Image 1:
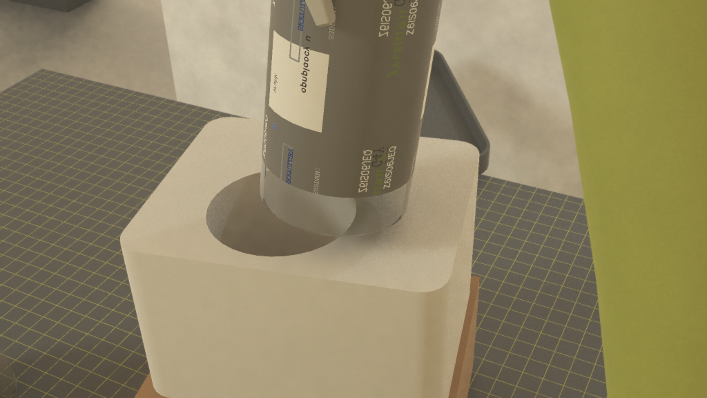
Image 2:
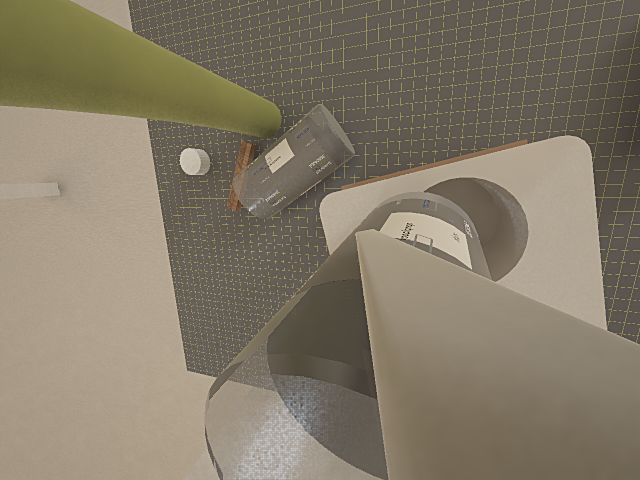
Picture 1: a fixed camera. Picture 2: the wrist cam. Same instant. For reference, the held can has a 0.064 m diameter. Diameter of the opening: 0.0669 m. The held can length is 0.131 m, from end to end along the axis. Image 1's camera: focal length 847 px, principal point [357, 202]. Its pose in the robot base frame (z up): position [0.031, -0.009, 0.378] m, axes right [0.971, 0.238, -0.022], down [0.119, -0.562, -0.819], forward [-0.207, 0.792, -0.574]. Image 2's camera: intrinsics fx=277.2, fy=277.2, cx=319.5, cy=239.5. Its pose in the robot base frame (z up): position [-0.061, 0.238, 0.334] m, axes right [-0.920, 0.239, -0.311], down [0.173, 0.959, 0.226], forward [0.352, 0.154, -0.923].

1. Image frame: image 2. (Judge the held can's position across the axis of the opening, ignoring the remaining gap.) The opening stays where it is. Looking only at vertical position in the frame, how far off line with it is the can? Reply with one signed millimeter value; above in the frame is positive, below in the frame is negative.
-5.4 mm

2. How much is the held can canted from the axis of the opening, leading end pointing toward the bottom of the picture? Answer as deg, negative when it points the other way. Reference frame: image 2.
-7

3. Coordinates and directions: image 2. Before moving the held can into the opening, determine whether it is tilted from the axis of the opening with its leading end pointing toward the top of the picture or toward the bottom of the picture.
Up

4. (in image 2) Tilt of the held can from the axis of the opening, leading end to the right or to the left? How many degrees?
5° right
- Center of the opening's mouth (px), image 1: [281, 209]
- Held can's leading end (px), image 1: [334, 197]
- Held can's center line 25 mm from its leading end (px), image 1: [339, 146]
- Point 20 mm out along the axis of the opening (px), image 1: [278, 171]
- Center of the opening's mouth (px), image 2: [459, 236]
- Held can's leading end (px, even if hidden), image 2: [414, 246]
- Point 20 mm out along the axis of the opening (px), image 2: [465, 244]
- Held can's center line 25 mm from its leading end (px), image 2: [410, 264]
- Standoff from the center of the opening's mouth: 10.6 mm
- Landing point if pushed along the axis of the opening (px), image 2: [414, 242]
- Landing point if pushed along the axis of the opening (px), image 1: [334, 217]

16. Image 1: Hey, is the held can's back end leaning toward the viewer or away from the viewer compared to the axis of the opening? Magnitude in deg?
3° away

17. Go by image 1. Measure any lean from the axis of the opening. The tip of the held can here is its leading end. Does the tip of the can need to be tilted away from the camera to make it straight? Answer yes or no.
yes
